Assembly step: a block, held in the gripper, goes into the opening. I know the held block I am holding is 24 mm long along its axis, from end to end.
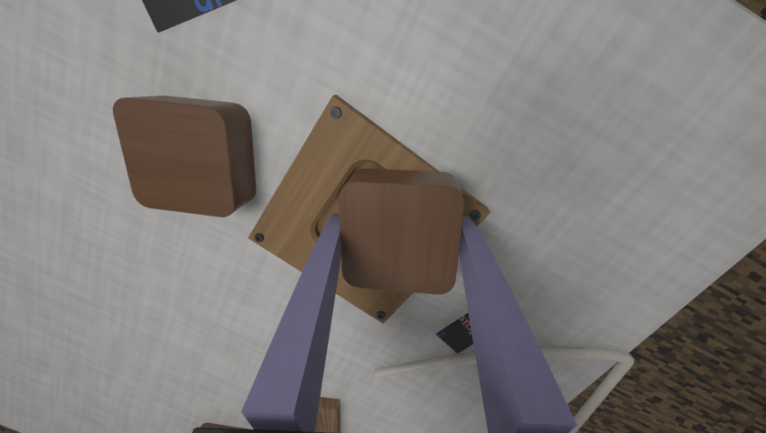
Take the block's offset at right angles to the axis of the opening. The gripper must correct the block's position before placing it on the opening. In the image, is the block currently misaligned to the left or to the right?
To the right
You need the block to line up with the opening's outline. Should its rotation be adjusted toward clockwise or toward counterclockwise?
It should be adjusted toward clockwise.
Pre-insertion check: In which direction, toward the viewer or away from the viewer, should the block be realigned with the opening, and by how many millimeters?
Away from the viewer, 8.6 mm
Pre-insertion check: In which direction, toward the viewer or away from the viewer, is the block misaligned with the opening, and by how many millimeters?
Toward the viewer, 8.6 mm
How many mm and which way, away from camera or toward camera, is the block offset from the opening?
8.6 mm toward the camera.
